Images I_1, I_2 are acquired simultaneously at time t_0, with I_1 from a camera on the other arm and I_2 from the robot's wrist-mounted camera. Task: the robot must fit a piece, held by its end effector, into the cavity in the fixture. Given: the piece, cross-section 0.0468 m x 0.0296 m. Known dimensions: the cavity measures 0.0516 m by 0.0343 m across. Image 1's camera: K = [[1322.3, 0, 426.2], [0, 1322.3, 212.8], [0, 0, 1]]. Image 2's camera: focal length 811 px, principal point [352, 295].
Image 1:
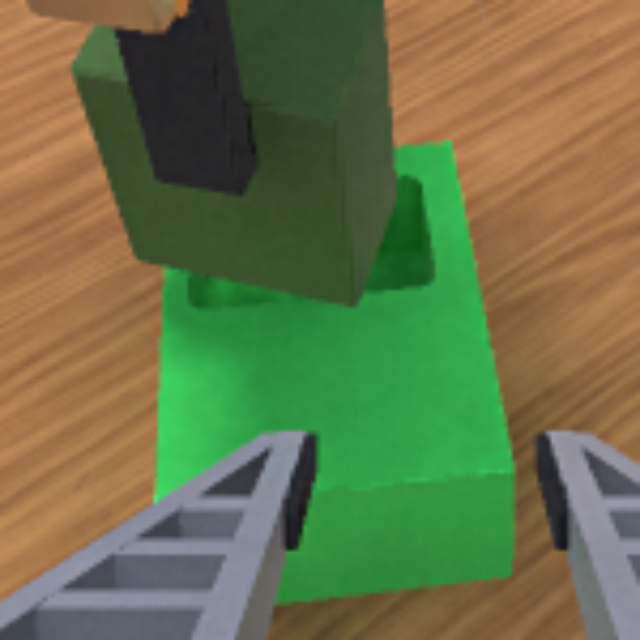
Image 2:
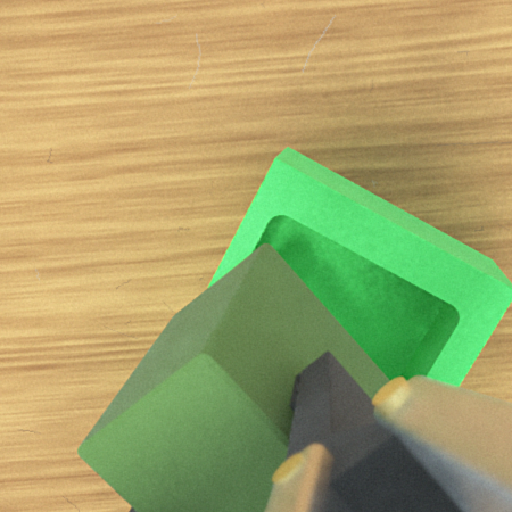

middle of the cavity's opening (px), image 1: [309, 239]
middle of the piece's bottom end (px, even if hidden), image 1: [268, 227]
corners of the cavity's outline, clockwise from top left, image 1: [190, 197], [420, 174], [438, 285], [188, 311]
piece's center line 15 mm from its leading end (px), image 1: [259, 181]
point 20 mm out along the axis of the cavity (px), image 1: [300, 170]
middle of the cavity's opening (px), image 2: [336, 322]
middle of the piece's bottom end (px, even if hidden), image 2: [287, 356]
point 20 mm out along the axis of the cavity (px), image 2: [335, 348]
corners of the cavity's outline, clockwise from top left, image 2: [274, 209], [465, 312], [394, 428], [209, 332]
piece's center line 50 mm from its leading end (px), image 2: [243, 485]
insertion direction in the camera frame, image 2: [0.00, -0.25, 0.97]
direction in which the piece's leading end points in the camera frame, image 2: [0.08, -0.37, 0.93]
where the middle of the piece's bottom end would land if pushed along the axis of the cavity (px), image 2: [292, 338]
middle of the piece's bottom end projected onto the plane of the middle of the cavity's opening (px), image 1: [275, 272]
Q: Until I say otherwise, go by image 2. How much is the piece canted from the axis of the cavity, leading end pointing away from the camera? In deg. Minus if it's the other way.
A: -7.8
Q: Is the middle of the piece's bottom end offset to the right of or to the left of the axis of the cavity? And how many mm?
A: left, 10.1 mm
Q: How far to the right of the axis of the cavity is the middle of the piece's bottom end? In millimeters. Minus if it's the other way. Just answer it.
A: -10.1
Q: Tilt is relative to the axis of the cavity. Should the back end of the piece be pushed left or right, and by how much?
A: Right, 3.2°
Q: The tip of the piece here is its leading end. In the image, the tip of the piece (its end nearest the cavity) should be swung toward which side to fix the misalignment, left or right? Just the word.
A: left
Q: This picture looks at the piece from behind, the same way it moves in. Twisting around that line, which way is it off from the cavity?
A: Clockwise.
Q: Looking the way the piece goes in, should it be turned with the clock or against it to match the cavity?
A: Against it
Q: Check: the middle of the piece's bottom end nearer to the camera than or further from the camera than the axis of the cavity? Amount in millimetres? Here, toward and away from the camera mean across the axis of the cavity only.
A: further, 5.7 mm
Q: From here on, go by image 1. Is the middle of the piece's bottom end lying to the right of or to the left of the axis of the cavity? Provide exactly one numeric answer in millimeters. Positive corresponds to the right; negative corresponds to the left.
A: -8.2
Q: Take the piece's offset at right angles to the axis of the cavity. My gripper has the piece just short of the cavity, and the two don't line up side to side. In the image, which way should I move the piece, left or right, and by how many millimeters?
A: Right, 8.2 mm
